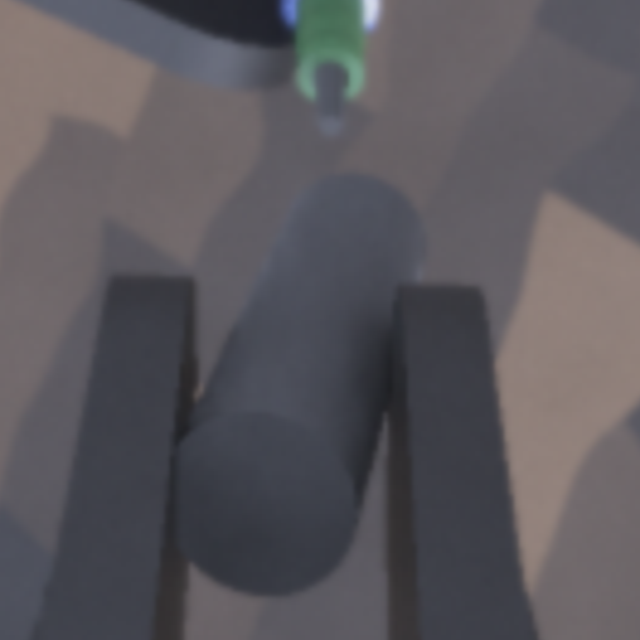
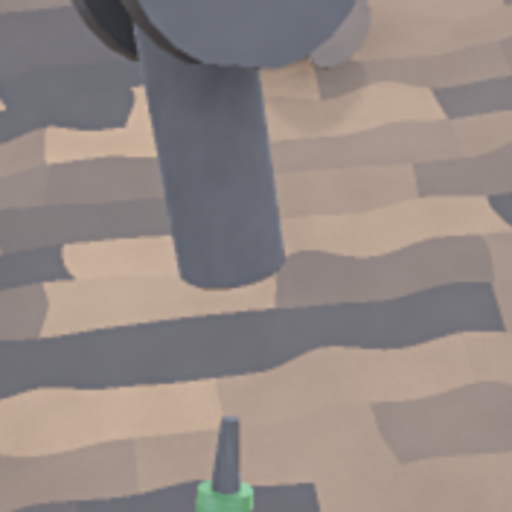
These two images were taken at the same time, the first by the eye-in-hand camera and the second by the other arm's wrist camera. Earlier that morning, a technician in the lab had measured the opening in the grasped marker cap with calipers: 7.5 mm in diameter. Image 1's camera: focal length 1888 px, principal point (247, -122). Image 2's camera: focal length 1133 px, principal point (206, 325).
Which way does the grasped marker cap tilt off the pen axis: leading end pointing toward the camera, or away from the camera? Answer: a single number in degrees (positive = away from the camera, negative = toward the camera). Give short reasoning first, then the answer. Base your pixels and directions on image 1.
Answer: If it were straight, the grasped marker cap would be seen about 38° from end-on
It's seen about 22° from end-on
Its back end leans 38 - 22 = 16° toward the camera, so its leading end points away from the camera
Final answer: 16
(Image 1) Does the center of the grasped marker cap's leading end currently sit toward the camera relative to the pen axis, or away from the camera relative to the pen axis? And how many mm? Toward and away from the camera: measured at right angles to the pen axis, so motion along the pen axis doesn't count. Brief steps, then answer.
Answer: Image 1: leading end at (354, 241), pen at (330, 126)
Image 2: leading end at (232, 267), pen at (230, 418)
Let g be the gap along the axis, d the offset away from image 1's camera, and s the offset to the right in image 1
s ≈ 1.7 mm
In image 1 it looks 8.1 mm out along the axis: 0.56 g + 0.83 d - 0.01 s = 8.1
In image 2 it looks 14.5 mm out along the axis: 0.96 g + 0.12 d + 0.27 s = 14.5
Solving: g = 14.6 mm, d = -0.1 mm
Final answer: toward, 0.1 mm
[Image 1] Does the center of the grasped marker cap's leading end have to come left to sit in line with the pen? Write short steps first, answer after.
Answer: Leading end at (354, 241), pen at (330, 126)
Gap along the axis ≈ 14.7 mm
Pushed straight on, it lands at (352, 125)
Its miss has a component of 21.9 px right
Scale that way ≈ 12.7 px/mm
Offset = 21.9 / 12.7 = 1.7 mm
Final answer: yes
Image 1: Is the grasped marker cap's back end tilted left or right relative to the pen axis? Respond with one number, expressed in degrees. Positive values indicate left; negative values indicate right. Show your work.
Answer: Leading end at (354, 241)
30 mm back along its center line: (285, 430)
If it were straight, that would be at (360, 564)
The difference has a component of 73.3 px left
At about 17.54 px/mm, that's 73.3 / 17.54 = 4.2 mm
Its back end leans asin(4.2 / 30) = 8° that way, so its leading end points right
Final answer: 8
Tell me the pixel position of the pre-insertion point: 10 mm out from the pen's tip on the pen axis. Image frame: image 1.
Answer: (330, 203)
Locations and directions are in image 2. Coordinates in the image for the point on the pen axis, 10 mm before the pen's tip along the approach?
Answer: (237, 318)
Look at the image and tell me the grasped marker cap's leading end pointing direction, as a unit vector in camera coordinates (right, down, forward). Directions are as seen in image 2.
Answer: [0.16, 0.89, 0.44]
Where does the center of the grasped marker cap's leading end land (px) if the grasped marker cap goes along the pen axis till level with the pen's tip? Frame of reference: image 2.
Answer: (222, 413)
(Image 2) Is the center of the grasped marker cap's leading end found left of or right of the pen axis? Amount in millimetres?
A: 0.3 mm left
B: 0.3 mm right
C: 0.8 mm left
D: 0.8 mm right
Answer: C
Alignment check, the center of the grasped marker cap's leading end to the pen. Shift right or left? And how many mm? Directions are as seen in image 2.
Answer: right, 0.8 mm
